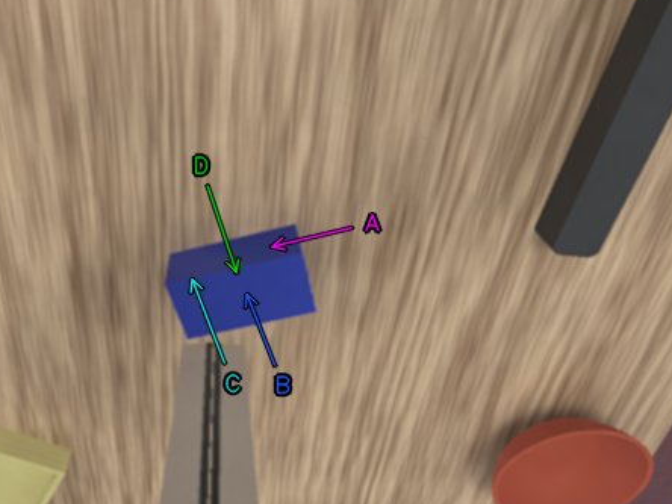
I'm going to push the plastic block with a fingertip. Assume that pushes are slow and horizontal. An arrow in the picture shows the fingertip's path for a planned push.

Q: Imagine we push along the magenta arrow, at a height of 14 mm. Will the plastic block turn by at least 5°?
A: Yes
